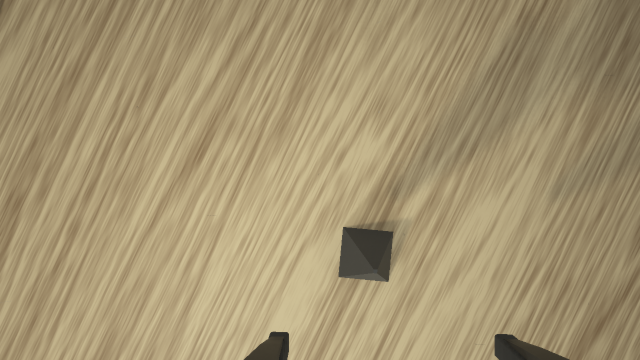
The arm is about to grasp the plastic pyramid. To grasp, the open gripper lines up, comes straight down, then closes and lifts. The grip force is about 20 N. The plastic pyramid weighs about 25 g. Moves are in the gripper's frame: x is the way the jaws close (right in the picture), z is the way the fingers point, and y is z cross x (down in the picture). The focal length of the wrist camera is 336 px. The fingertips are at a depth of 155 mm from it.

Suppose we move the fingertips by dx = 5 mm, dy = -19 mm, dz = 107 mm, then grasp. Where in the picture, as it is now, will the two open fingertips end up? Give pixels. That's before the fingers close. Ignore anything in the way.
[310, 251] and [430, 252]

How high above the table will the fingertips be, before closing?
3 mm

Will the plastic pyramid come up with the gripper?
Yes.

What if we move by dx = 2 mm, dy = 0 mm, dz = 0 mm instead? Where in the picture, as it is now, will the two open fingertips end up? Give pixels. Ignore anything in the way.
[293, 342] and [498, 345]

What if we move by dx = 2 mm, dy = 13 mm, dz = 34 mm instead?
[298, 336] and [465, 337]

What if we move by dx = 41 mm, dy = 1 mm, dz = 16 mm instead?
[372, 329] and [558, 331]
